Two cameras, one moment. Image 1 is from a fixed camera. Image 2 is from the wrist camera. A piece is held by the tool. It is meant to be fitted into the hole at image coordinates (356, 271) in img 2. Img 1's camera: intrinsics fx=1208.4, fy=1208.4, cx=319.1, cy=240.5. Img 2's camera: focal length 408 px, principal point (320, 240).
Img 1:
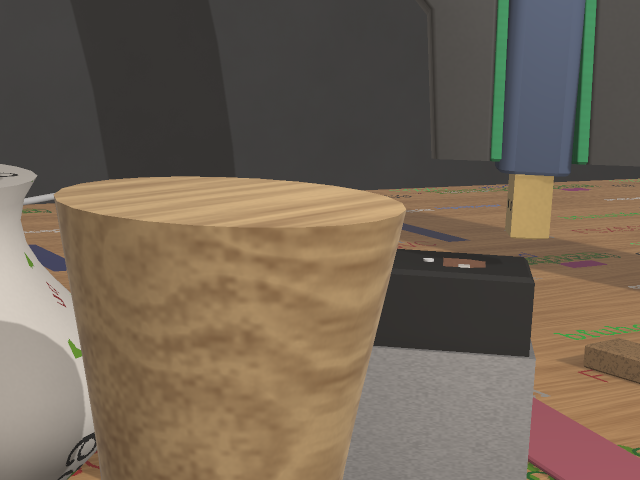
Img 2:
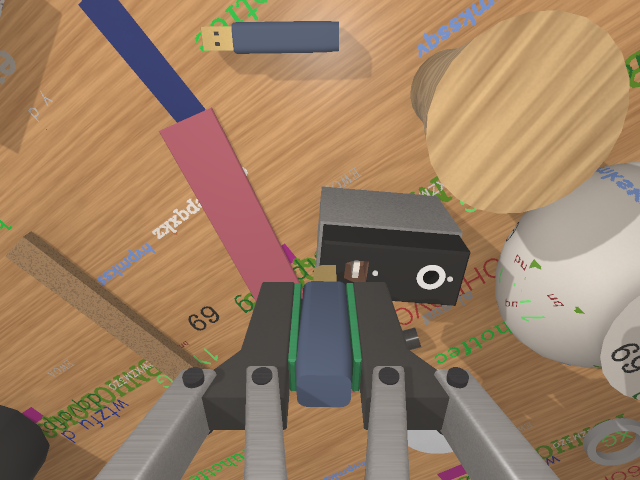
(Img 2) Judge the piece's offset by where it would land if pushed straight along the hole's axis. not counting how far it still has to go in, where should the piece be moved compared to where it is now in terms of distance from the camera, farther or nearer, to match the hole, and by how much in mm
farther, 3.2 mm
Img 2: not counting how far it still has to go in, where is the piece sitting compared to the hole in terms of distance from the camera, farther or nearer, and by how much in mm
nearer, 3.2 mm
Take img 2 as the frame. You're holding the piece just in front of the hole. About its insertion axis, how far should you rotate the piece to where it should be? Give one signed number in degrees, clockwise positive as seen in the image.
+5°
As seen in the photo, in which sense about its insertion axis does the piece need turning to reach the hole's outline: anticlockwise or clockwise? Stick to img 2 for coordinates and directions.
clockwise
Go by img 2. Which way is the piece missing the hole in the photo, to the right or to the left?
It's missing it to the left.
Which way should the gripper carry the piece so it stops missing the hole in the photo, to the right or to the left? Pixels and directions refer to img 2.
It should carry it to the right.
